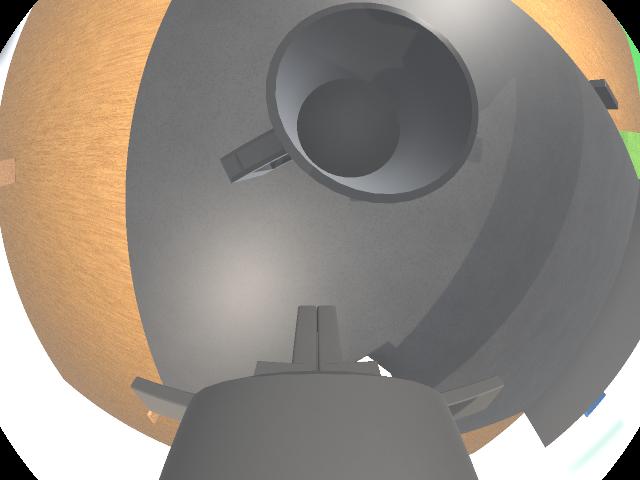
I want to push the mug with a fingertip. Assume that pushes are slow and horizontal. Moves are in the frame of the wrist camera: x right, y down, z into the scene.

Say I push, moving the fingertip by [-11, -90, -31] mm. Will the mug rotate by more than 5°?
Yes.
